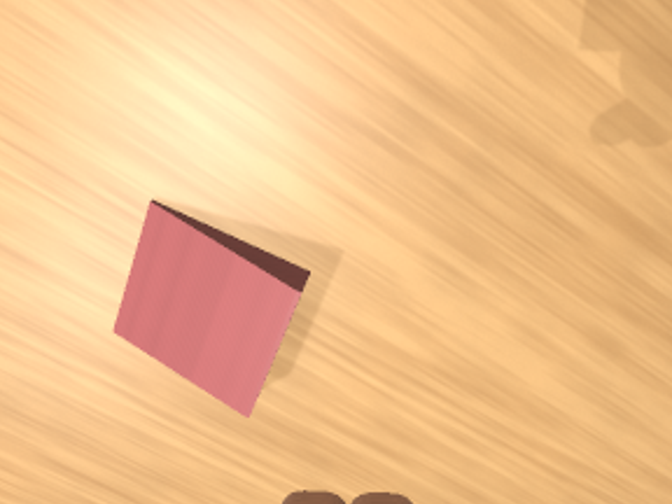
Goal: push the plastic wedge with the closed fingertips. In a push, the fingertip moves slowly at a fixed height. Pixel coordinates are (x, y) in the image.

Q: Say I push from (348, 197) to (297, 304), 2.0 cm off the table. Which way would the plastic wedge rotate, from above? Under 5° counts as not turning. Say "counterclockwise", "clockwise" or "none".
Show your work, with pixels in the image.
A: In the image, it goes mostly down.
The center of mass is at (225, 317). Projected to the push's height, it's at (219, 327).
The push's line passes right of the center of mass.
Pushing down, right of the center of mass, turns it clockwise.
Answer: clockwise
